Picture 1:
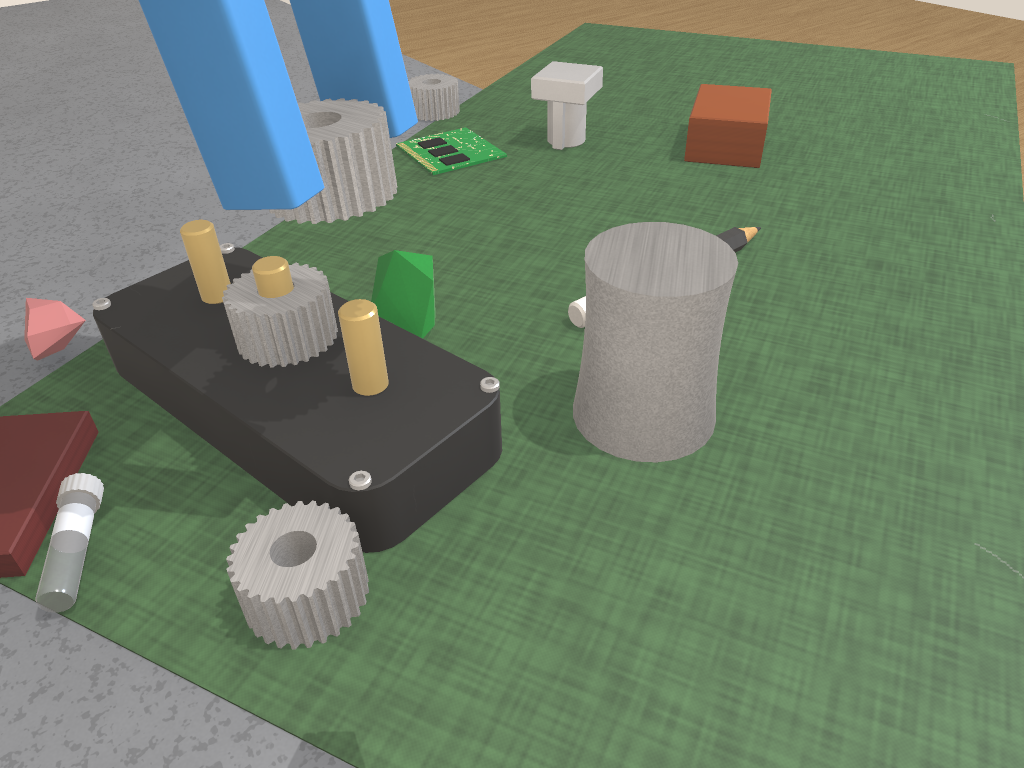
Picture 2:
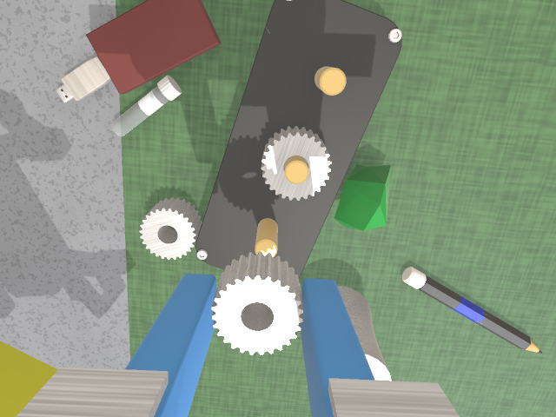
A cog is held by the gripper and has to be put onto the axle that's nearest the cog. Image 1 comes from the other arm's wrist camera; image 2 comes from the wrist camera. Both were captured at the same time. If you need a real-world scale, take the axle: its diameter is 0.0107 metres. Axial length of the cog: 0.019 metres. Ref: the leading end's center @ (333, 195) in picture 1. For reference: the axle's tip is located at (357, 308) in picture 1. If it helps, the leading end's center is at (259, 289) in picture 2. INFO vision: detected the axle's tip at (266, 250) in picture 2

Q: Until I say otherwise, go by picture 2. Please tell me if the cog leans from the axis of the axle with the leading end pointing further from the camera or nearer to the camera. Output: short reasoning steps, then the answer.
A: If it were straight, the cog would be seen about 33° from end-on
It's seen about 30° from end-on
Its back end leans 33 - 30 = 3° nearer to the camera, so its leading end points further from the camera
Final answer: Further
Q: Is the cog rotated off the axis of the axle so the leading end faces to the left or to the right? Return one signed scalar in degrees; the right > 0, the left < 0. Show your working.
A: Leading end at (259, 289)
10 mm back along its center line: (258, 303)
If it were straight, that would be at (258, 304)
The difference has a component of 0.2 px to the right
At about 2.75 px/mm, that's 0.2 / 2.75 = 0.1 mm
Its back end leans asin(0.1 / 10) = 1° that way, so its leading end points to the left
Final answer: -1
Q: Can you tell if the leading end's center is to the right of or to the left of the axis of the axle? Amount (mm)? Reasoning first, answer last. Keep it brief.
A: Leading end at (259, 289), axle at (266, 250)
Gap along the axis ≈ 33.6 mm
Pushed straight on, it lands at (263, 249)
Its miss has a component of 2.8 px to the left
Scale that way ≈ 2.14 px/mm
Offset = 2.8 / 2.14 = 1.3 mm
Final answer: Left, 1.3 mm
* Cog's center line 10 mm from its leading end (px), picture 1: (324, 156)
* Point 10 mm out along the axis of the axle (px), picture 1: (351, 276)
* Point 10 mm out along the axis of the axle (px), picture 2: (265, 260)
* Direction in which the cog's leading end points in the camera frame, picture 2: [0.02, -0.31, 0.95]
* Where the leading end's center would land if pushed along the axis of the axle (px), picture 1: (353, 310)
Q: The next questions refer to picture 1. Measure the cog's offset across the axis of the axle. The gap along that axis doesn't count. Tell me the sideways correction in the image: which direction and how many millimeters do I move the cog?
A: Right, 1.1 mm
